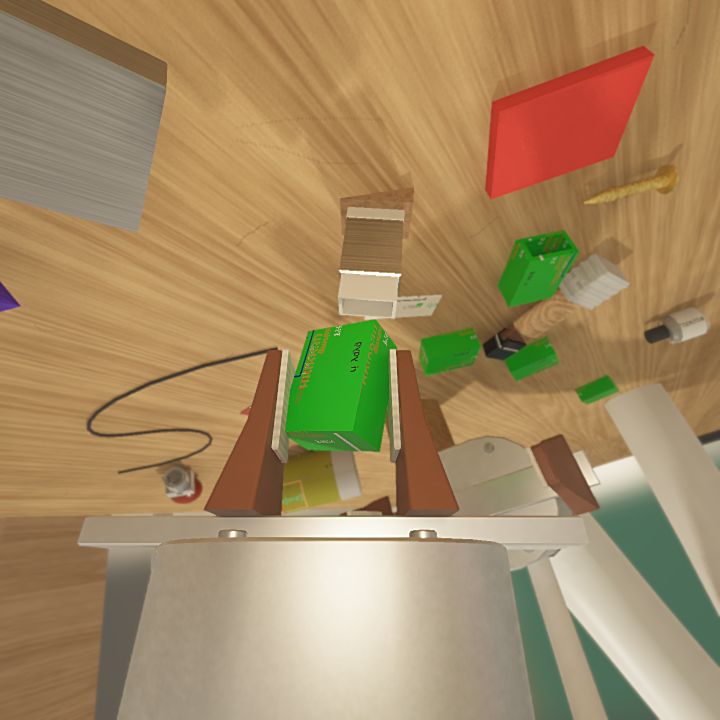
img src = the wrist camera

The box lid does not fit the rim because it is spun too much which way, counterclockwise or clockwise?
counterclockwise

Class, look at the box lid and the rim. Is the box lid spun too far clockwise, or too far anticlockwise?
anticlockwise

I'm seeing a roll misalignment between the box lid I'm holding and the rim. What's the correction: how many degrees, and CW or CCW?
29° CW

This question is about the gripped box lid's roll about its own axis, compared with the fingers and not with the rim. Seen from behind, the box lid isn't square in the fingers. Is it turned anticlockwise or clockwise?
anticlockwise

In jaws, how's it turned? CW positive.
-29°

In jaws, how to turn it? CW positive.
+29°

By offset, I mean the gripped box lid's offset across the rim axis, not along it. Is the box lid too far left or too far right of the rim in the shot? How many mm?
Left, 4 mm

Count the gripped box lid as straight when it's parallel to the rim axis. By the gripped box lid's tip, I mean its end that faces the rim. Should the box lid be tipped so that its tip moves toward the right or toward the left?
Its tip should move toward the left.
